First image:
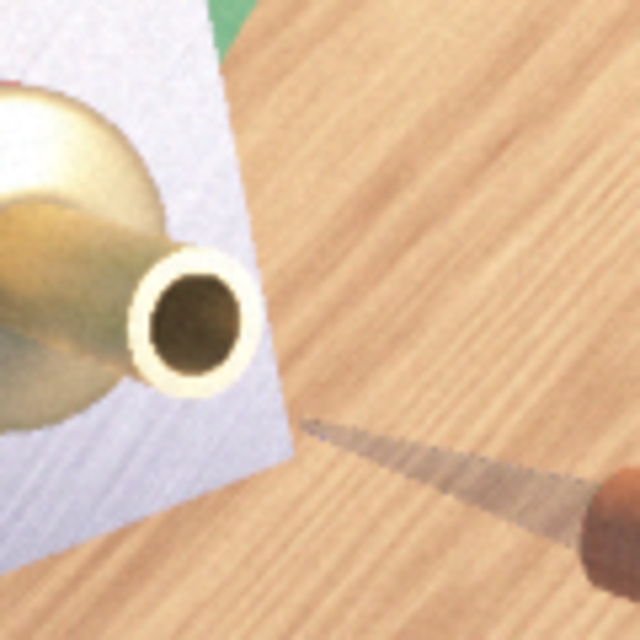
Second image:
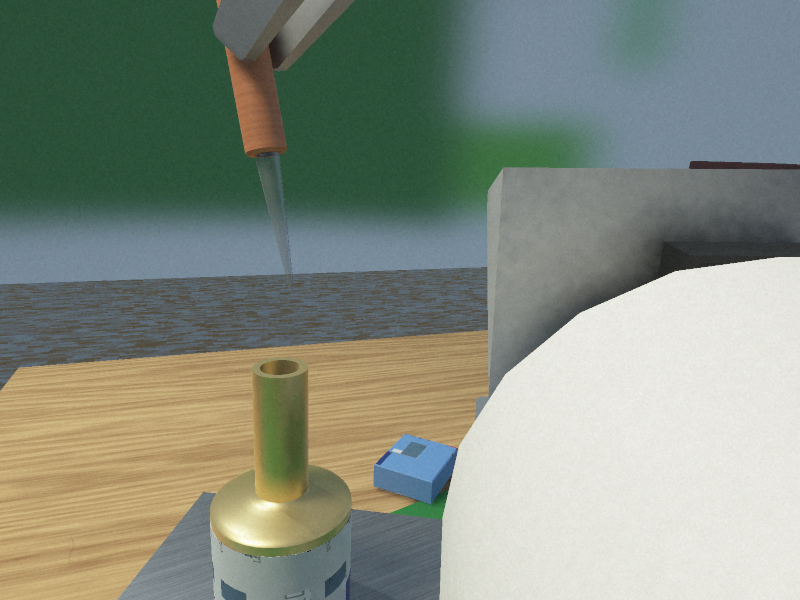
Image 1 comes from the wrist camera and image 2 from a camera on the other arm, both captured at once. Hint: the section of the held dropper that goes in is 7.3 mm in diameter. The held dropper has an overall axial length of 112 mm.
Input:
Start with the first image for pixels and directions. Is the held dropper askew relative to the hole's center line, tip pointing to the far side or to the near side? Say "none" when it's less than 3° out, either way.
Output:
near side

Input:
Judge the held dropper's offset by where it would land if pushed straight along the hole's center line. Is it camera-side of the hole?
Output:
No.

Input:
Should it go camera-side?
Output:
Yes.
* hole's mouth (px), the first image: [196, 324]
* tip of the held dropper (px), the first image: [302, 424]
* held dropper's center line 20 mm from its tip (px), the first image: [447, 471]
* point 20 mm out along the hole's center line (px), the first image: [290, 356]
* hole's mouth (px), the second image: [280, 367]
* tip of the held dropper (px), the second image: [291, 289]
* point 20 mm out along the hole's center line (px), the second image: [279, 303]
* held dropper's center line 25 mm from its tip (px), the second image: [276, 207]
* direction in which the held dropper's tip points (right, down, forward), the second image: [0.16, 0.98, 0.12]
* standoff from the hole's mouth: 23.0 mm
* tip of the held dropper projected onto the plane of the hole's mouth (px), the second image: [292, 360]
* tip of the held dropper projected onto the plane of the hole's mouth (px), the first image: [193, 381]
